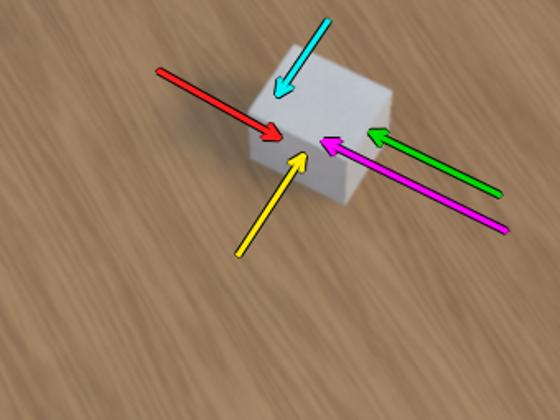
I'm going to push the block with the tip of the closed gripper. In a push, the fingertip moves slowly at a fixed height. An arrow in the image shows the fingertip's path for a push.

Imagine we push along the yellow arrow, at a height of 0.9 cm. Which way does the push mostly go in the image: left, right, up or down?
up

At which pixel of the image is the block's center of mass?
[319, 125]

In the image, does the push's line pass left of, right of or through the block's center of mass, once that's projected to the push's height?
Through it

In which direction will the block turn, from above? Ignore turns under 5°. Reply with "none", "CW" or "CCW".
none
